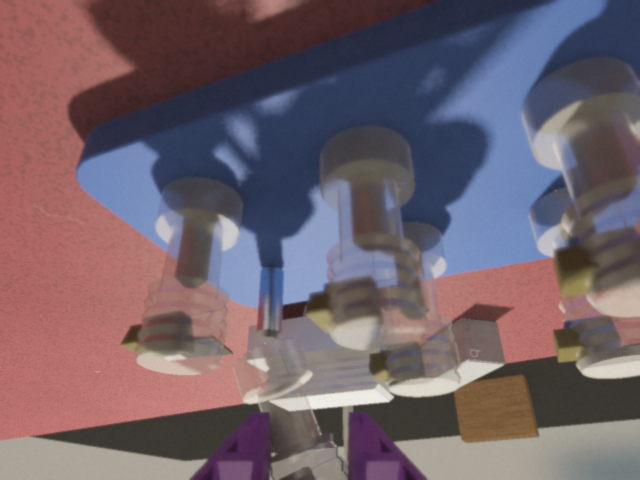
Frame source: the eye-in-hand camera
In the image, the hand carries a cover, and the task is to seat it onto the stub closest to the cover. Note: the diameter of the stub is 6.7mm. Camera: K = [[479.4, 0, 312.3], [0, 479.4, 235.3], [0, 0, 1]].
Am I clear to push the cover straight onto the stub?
Not yet. Tilt the cover's back end 21.6 deg left, pivoting on its leading end. Move the cover 1.8 mm away from the camera. Then slide it straight on.
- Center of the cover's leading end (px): [266, 355]
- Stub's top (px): [268, 339]
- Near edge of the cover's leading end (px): [267, 342]
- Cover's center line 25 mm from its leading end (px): [302, 454]
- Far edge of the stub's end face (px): [268, 341]
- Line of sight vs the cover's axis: 71.7 deg
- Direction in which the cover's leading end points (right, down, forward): [-0.37, -0.79, 0.49]
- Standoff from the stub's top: 4.9 mm
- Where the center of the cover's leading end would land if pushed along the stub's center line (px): [267, 336]
